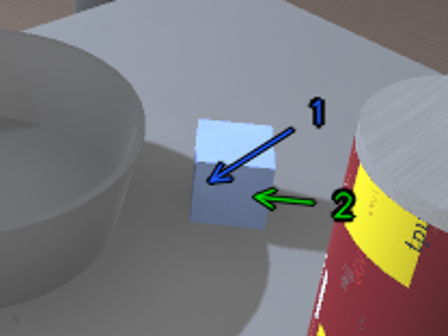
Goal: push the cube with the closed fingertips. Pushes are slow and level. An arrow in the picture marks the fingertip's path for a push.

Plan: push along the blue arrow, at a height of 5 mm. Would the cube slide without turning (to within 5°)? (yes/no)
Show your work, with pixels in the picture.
The push goes from (291, 130) to (211, 180).
In the picture, it goes mostly left.
The center of mass is at (231, 173). Projected to the push's height, it's at (228, 193).
The push's line passes above the center of mass.
Pushing left, above the center of mass, turns it counterclockwise.
Answer: no
